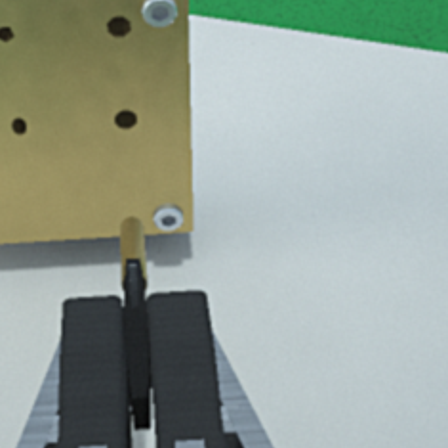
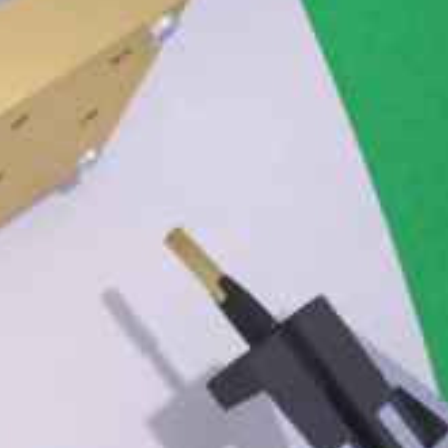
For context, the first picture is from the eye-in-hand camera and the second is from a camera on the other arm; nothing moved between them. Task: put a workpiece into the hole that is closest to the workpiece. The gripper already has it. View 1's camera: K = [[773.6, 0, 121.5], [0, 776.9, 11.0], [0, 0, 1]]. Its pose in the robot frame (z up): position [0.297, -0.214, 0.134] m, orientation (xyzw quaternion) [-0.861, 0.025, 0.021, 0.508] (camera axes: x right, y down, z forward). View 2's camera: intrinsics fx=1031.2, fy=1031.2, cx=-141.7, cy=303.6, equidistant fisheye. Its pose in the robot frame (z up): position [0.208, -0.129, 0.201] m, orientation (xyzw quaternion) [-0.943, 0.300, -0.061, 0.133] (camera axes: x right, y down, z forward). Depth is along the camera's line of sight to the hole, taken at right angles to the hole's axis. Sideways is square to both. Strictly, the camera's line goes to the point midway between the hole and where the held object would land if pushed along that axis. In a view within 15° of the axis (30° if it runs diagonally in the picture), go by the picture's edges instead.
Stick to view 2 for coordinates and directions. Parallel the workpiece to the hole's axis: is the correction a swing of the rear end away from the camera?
yes
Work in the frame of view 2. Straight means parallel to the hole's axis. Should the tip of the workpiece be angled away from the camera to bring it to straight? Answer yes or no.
no
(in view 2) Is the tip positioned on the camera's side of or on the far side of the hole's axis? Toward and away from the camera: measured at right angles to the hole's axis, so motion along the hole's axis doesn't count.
far side
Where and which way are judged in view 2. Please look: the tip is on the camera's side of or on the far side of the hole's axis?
far side
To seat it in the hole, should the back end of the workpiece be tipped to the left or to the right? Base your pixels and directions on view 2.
left
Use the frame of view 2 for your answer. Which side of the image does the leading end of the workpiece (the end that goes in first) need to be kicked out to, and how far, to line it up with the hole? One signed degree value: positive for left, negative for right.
-4°
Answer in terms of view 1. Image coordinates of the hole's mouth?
[125, 119]
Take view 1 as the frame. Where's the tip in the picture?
[131, 226]
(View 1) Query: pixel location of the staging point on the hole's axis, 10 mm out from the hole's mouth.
[127, 151]
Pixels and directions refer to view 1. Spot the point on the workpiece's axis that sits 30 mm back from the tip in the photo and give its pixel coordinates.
[138, 357]
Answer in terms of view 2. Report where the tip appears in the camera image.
[171, 233]
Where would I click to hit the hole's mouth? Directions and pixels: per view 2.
[89, 117]
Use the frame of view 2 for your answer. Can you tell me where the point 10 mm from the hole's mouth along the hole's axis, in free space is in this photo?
[125, 159]
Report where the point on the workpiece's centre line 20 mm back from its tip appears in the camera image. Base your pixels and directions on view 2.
[247, 315]
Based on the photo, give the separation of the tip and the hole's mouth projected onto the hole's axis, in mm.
25.0 mm
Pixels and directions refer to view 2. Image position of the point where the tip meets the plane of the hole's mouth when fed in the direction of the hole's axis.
[84, 127]
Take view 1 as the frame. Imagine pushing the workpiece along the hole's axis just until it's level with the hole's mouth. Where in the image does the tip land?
[127, 136]
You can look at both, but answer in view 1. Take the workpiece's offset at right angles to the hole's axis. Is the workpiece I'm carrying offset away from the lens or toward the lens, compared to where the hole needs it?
It's offset away from the lens.
